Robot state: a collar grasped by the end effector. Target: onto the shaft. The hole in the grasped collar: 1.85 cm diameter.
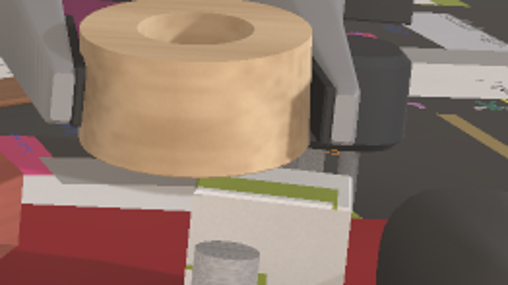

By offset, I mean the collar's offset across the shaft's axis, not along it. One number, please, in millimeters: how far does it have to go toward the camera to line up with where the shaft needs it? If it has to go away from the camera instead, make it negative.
+15.8 mm

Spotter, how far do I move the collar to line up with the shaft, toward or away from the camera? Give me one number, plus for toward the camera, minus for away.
+15.8 mm

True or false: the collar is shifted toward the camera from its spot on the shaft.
False

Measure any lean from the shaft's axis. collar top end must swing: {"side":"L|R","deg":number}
{"side":"R","deg":4.5}

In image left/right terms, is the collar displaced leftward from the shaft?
Yes

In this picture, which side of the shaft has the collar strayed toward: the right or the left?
It has strayed toward the left.

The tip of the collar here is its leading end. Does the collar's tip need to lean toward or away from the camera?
It needs to lean toward the camera.

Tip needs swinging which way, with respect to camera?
Toward the camera.
